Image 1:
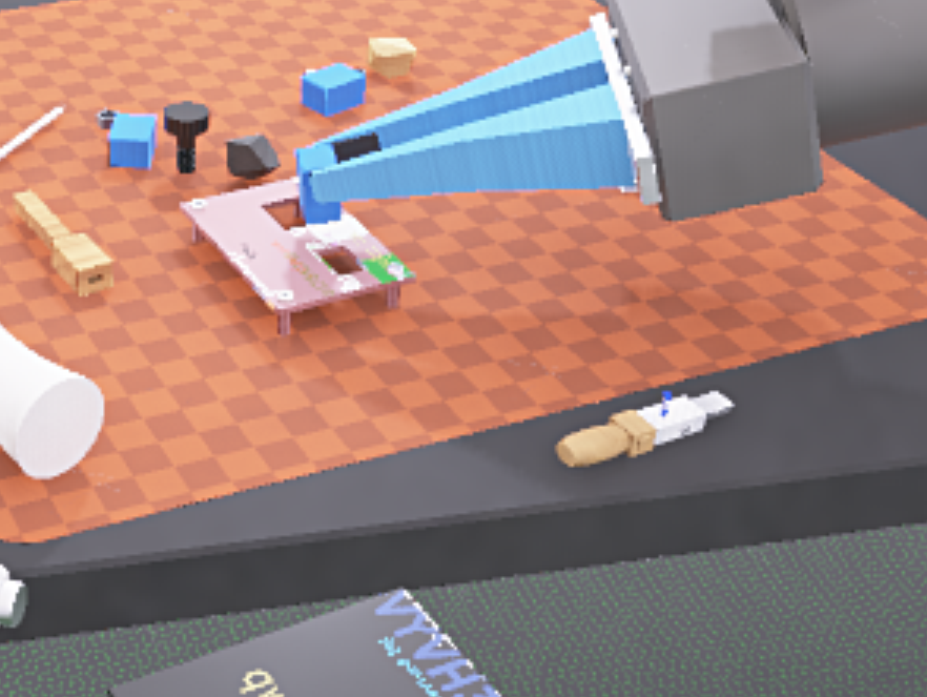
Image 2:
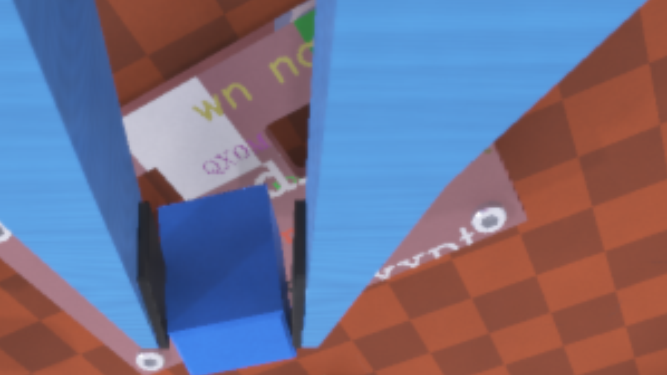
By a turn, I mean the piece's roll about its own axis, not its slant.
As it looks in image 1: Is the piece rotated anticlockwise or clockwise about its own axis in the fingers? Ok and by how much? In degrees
10.0 degrees anticlockwise
